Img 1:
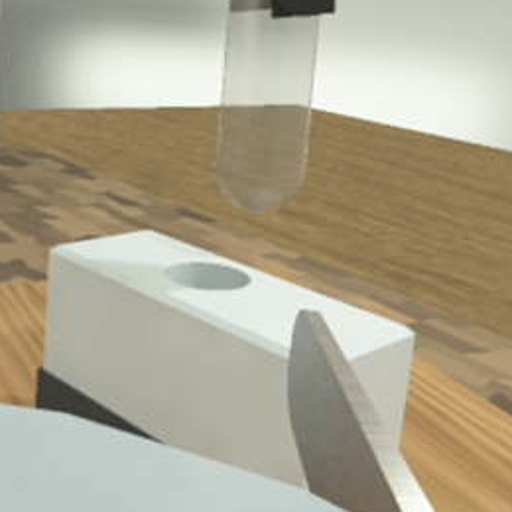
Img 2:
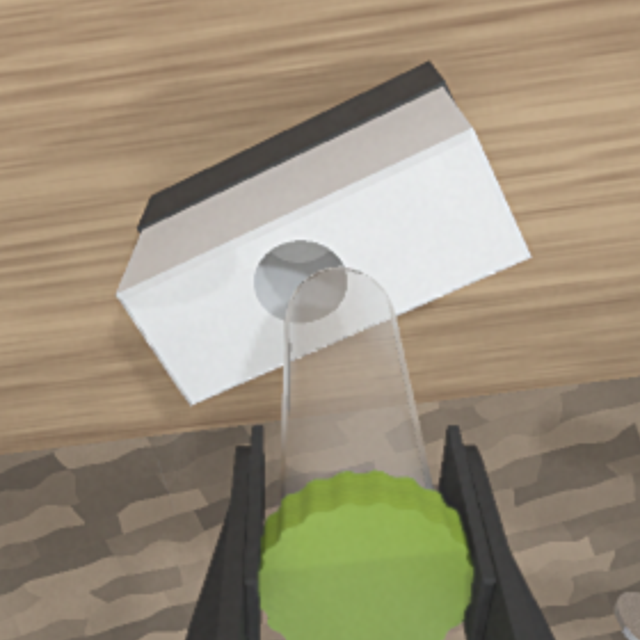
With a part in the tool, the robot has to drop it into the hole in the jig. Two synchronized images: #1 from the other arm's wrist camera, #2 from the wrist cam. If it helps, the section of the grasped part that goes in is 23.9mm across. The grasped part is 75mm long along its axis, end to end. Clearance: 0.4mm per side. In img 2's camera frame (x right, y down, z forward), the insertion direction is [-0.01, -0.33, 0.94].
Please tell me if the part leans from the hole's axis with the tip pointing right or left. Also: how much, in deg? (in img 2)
right, 1°
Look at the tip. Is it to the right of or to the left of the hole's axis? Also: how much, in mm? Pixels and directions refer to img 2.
right, 8.8 mm
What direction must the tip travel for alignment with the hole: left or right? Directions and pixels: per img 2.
left
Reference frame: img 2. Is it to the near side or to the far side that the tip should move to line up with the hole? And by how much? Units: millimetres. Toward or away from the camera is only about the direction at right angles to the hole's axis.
far side, 8.9 mm
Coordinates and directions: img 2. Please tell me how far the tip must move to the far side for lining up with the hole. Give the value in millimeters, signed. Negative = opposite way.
8.9
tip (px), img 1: x=256, y=210
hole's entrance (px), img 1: x=207, y=275
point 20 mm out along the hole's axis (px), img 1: x=213, y=207
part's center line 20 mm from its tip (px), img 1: x=262, y=137
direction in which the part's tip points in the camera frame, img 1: [-0.07, 0.98, 0.20]
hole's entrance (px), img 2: x=300, y=282
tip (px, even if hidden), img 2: x=337, y=293
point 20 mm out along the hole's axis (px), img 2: x=301, y=326
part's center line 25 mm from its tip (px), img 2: x=344, y=361
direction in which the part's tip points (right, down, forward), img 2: [0.00, -0.34, 0.94]
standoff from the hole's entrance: 21.4 mm
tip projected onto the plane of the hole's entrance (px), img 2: x=332, y=250
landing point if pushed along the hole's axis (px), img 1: x=249, y=284
